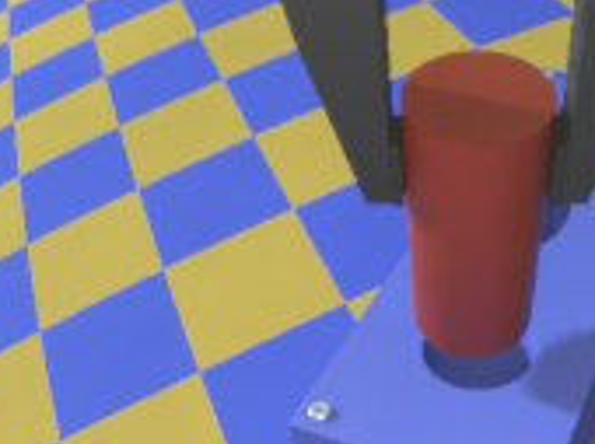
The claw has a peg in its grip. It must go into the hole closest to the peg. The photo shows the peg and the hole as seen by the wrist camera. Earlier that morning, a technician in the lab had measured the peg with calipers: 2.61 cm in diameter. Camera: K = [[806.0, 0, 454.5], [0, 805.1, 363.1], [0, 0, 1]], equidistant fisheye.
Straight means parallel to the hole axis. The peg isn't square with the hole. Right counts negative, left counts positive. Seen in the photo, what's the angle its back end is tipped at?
-2.5°

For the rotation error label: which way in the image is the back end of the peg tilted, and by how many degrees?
Right, 2.5°

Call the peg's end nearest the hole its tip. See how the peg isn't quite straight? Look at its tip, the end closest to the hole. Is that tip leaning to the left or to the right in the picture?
Left

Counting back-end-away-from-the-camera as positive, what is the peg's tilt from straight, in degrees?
-10.1 degrees

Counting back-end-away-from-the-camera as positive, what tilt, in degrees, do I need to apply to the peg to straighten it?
10.1 degrees

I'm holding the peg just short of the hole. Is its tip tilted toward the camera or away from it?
Away from the camera.

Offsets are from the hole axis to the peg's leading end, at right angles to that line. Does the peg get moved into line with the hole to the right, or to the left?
right

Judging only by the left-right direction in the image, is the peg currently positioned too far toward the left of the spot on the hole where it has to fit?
Yes

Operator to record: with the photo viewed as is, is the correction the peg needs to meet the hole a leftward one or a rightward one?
Rightward
